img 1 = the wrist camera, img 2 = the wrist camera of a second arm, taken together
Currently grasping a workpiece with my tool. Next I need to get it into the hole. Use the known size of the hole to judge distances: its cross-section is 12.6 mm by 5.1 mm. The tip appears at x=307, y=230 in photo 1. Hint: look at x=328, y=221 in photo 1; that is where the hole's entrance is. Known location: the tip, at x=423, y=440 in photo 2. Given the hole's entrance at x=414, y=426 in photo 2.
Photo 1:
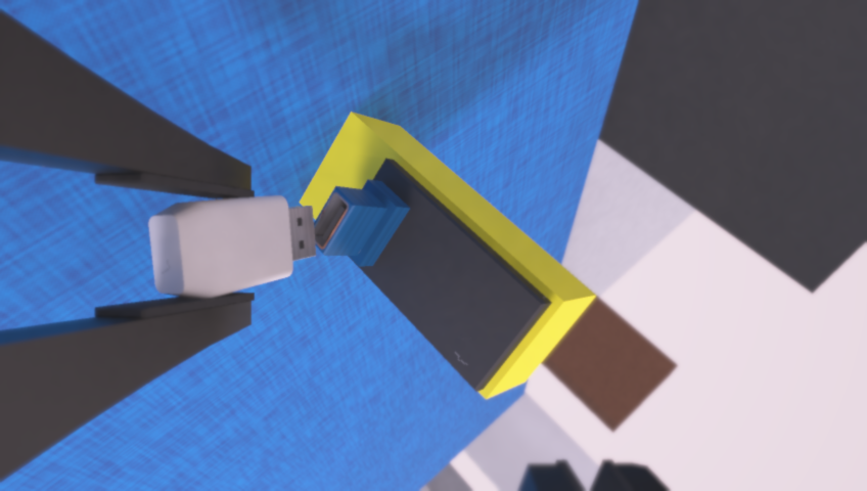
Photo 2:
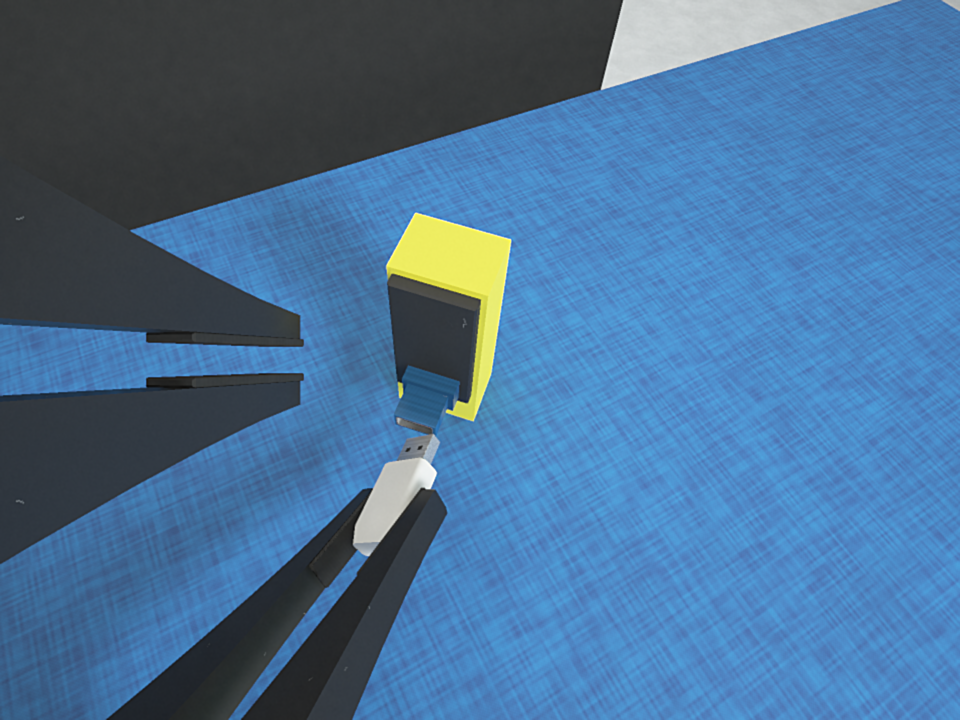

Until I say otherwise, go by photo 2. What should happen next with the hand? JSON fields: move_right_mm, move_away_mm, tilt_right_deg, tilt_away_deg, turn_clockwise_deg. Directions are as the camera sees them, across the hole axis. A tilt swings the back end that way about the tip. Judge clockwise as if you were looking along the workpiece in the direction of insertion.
{"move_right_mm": -4.7, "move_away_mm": -0.8, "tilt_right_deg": 2, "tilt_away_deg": 11, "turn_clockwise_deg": 39}
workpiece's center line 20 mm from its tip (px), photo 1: x=250, y=240
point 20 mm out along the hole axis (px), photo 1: x=265, y=217
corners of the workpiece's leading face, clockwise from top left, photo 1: x=297, y=206, x=312, y=205, x=316, y=255, x=301, y=255
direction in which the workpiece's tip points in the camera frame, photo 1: [0.40, -0.12, 0.91]
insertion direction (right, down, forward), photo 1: [0.53, 0.01, 0.85]
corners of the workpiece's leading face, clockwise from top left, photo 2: x=406, y=438, x=433, y=433, x=440, y=442, x=413, y=446
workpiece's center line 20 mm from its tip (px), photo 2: x=402, y=487
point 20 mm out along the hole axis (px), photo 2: x=392, y=478
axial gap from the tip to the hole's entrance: 3 mm
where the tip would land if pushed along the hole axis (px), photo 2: x=426, y=432
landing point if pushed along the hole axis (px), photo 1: x=316, y=231
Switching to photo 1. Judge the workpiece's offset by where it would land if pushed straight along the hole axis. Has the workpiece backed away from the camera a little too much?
Yes
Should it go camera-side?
Yes.
